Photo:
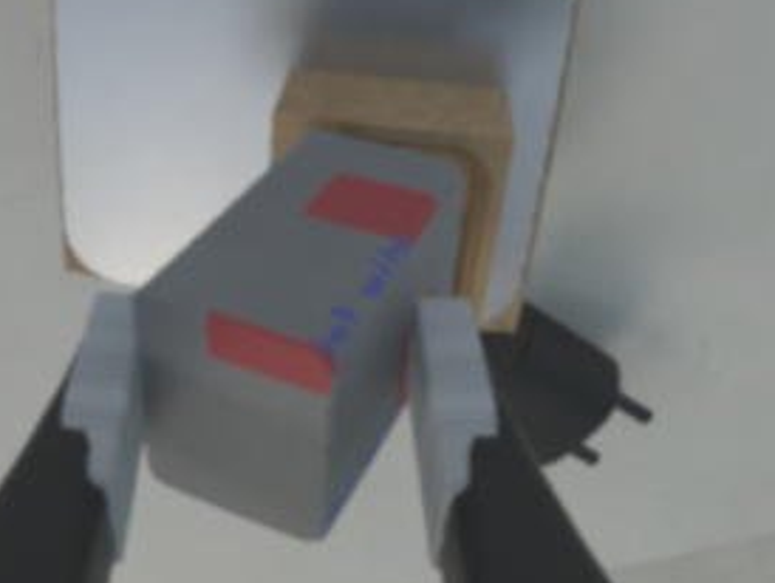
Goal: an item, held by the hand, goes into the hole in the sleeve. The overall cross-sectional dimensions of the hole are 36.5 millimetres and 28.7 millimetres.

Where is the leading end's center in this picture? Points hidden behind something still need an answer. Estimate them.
(376, 239)

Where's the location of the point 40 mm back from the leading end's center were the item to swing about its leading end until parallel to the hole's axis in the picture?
(350, 419)

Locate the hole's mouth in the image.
(378, 249)

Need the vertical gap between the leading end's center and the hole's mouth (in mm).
7 mm

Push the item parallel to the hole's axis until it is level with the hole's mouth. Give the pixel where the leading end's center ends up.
(379, 216)

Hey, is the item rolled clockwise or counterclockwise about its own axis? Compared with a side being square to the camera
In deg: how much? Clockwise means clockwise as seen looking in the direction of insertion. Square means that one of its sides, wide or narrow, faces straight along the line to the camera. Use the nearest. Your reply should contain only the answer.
counterclockwise, 27 degrees

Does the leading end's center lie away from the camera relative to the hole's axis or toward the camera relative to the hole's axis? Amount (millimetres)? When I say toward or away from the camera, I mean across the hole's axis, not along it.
toward, 6 mm

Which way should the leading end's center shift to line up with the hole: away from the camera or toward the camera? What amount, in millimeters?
away, 6 mm

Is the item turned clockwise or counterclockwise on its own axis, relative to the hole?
counterclockwise

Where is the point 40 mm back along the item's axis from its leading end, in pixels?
(252, 398)

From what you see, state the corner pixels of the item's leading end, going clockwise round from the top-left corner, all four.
(306, 128), (464, 164), (442, 341), (301, 300)

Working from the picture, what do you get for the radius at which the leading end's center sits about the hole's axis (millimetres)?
6 mm
